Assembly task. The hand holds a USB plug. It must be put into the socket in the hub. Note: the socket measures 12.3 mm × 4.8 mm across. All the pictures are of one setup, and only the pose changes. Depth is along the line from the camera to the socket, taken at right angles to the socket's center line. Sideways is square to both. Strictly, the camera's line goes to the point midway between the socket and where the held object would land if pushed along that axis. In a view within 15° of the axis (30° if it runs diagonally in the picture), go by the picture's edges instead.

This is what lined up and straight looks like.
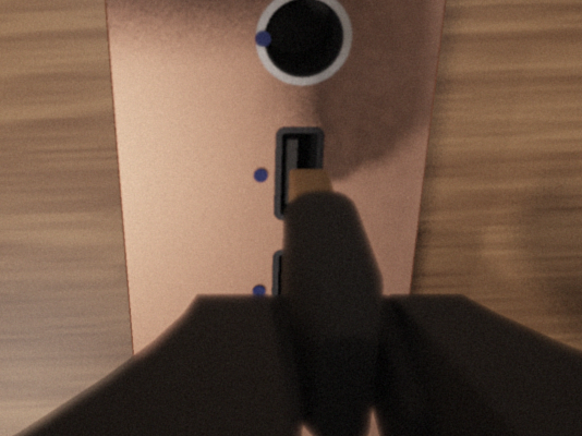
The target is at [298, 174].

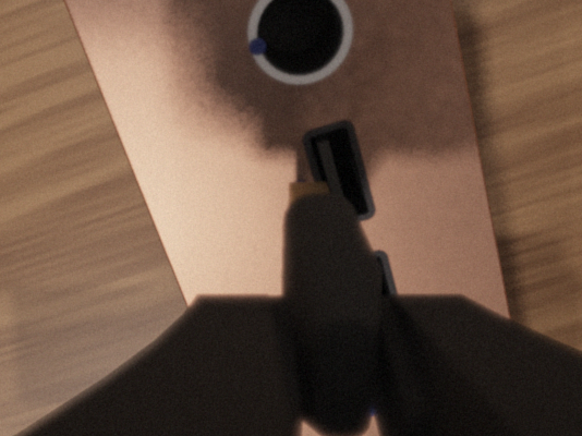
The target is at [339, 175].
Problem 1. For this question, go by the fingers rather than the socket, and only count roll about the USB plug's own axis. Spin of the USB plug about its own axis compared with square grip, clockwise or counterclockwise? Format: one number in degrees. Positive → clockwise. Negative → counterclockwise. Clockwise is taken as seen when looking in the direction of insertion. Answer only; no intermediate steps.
0

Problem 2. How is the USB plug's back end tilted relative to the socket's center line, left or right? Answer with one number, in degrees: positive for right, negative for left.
1

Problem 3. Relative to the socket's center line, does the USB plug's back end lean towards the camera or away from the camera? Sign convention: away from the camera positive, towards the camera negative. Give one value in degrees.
-4
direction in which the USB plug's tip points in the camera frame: [0.00, -0.32, 0.95]
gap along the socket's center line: 4.9 mm

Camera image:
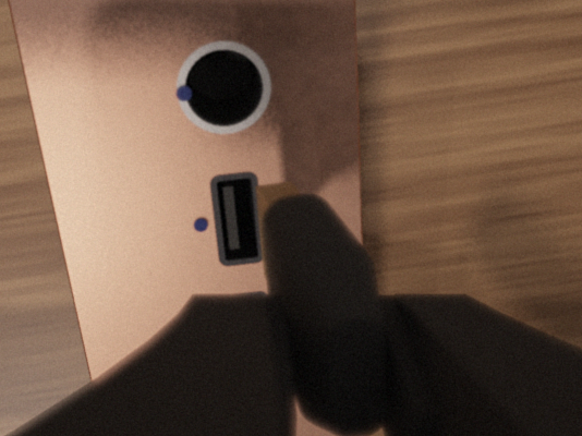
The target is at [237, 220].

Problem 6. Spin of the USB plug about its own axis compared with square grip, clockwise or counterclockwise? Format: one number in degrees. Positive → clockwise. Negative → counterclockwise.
-6

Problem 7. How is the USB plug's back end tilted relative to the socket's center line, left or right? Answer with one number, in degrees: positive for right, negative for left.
5

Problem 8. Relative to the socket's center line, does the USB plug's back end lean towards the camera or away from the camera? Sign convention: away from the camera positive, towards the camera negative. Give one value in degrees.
-2
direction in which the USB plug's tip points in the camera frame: [-0.14, -0.31, 0.94]
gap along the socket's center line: 11.1 mm

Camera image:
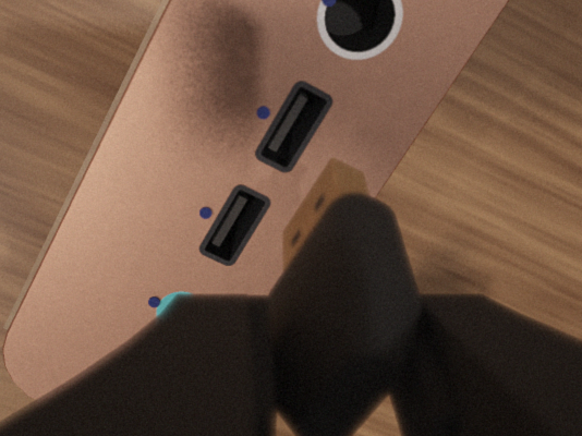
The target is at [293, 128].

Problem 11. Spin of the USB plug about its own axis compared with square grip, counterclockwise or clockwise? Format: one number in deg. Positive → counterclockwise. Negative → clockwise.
-27

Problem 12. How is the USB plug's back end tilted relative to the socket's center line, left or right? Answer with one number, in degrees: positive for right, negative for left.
-5

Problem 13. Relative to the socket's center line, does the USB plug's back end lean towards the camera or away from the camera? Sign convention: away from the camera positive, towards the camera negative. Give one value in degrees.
5
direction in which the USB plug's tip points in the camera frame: [0.05, -0.48, 0.88]
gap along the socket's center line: 23.7 mm

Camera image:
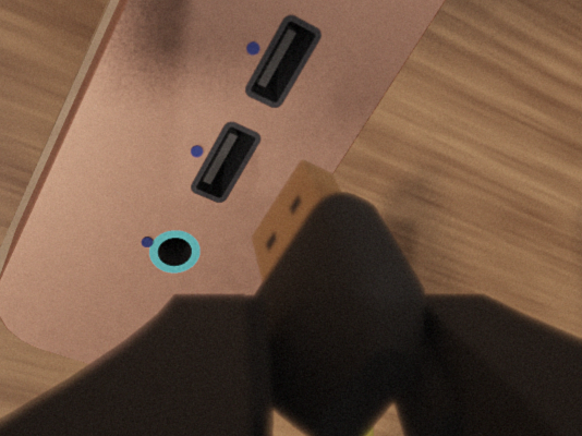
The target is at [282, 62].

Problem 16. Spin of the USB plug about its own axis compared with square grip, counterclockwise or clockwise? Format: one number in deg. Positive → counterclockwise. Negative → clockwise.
-29

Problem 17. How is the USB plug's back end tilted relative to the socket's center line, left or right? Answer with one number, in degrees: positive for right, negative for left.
0

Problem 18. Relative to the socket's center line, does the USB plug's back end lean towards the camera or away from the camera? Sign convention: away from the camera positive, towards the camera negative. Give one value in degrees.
0
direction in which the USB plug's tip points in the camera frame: [-0.11, -0.46, 0.88]
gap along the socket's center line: 28.6 mm

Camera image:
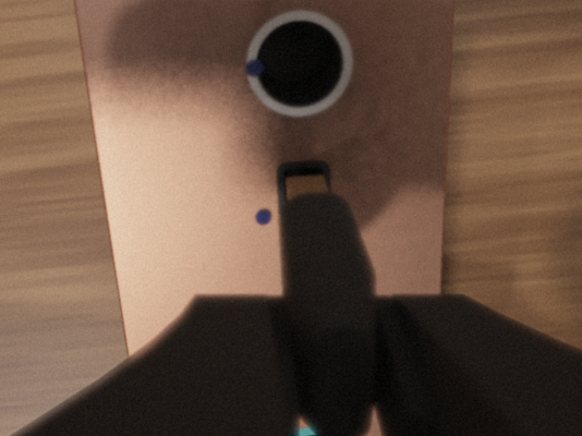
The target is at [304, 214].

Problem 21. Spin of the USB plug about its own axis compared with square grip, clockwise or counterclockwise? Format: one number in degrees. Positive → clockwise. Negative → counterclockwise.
-4

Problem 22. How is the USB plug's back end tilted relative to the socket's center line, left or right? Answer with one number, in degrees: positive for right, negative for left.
0

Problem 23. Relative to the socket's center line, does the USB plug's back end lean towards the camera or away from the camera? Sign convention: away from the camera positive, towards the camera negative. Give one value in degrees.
0
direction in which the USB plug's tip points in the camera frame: [0.01, -0.36, 0.93]
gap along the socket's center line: 2.2 mm

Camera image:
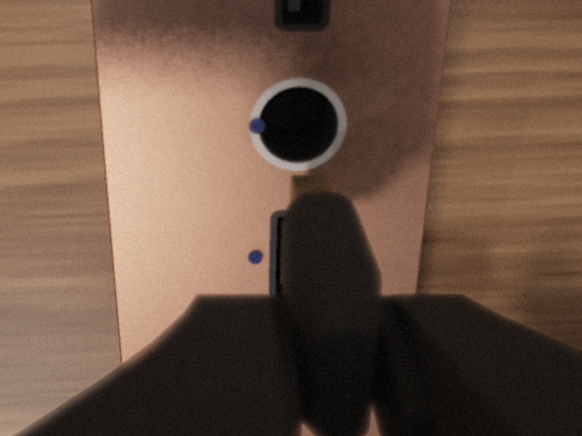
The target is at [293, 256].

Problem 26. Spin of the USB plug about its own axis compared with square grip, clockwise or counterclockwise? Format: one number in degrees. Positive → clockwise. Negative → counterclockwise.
0

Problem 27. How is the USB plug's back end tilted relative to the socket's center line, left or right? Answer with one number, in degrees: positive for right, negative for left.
0

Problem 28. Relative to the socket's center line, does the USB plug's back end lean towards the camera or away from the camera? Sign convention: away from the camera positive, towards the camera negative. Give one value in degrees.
-1
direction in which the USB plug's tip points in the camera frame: [0.01, -0.37, 0.93]
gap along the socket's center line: 7.0 mm

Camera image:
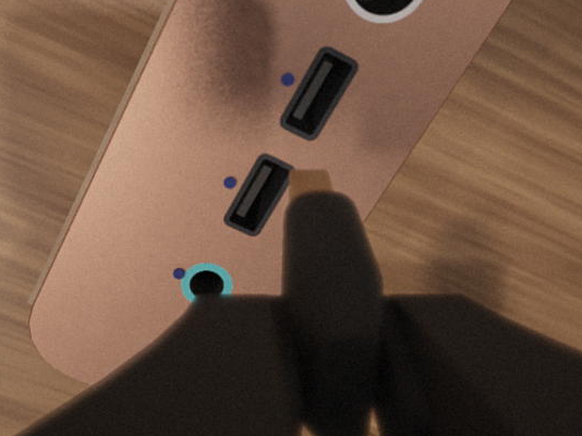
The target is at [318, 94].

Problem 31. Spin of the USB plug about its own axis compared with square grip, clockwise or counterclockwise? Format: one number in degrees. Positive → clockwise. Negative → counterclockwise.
0

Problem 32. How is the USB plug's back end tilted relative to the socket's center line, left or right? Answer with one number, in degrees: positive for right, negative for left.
0

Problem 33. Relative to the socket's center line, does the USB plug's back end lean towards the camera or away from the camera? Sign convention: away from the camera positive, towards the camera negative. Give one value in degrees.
0
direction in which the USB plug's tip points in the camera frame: [0.00, -0.40, 0.92]
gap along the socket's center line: 23.9 mm
